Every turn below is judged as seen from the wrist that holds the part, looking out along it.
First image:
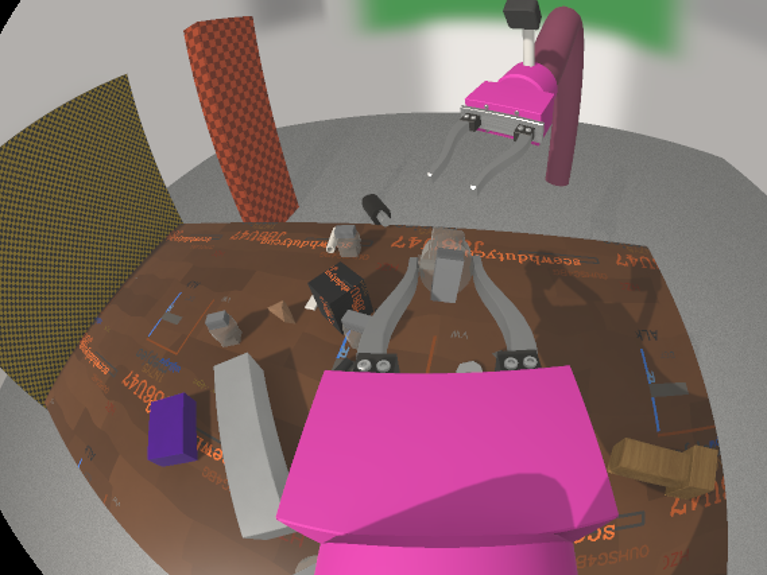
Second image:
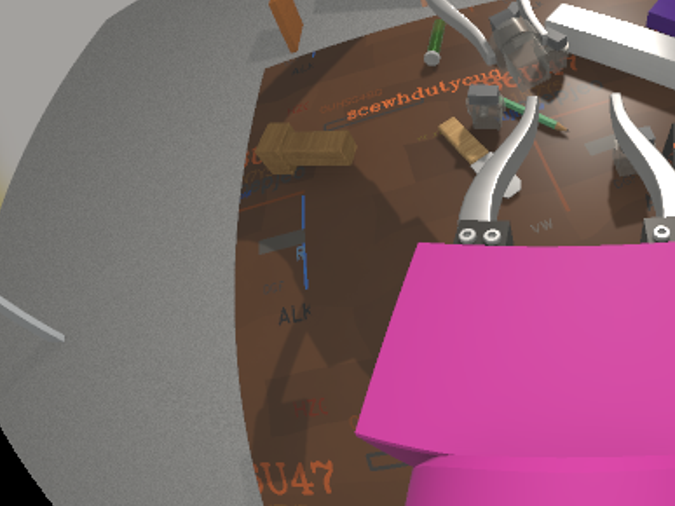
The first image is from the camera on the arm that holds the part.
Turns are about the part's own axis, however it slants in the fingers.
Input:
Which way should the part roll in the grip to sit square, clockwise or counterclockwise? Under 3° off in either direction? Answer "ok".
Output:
counterclockwise
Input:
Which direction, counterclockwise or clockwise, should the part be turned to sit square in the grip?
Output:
counterclockwise
